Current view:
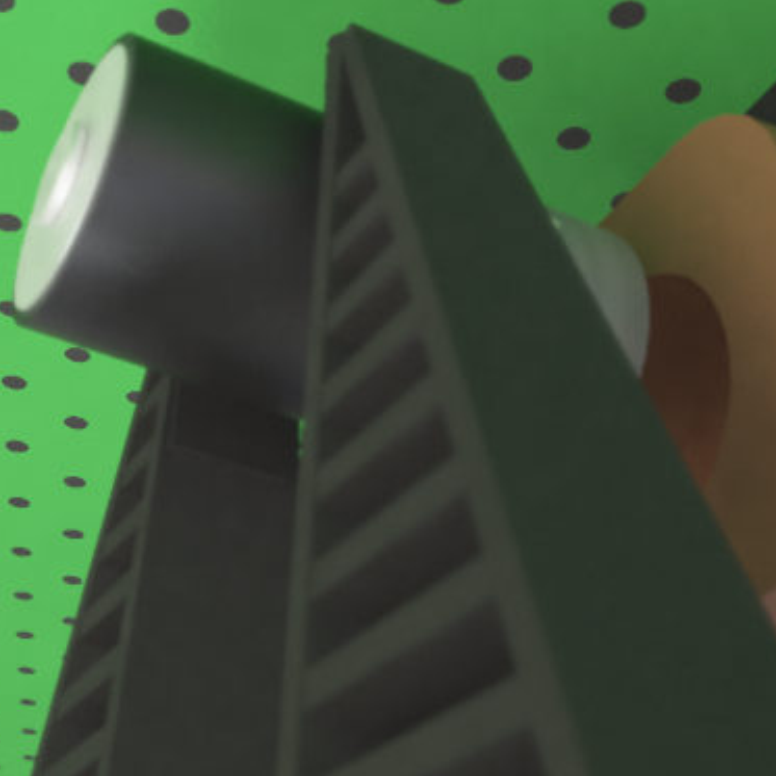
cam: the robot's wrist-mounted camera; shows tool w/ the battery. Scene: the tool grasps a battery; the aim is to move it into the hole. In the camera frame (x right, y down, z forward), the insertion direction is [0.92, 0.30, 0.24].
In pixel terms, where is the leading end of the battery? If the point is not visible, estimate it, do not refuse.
[560, 359]
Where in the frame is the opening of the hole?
[635, 412]
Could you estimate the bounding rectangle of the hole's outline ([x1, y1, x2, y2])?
[557, 273, 730, 561]
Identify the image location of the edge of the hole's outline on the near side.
[722, 440]
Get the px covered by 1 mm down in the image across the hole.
10.8
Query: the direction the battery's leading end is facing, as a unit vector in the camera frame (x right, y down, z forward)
[0.89, 0.35, 0.30]
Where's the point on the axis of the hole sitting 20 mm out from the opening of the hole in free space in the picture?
[445, 355]
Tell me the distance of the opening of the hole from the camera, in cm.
12.7 cm
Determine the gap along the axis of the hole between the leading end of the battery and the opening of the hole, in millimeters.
7
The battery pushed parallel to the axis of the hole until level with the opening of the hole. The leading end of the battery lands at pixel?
[625, 379]
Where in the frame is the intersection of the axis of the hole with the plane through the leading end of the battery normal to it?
[568, 392]
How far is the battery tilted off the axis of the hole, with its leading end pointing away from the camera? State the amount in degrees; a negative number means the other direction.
4
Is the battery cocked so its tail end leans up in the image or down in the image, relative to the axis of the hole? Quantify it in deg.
3° up
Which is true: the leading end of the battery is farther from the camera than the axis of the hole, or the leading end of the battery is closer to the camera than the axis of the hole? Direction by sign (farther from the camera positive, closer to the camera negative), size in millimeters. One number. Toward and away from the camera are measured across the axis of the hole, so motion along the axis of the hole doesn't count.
3
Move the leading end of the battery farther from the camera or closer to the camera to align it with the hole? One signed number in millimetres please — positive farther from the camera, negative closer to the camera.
-3
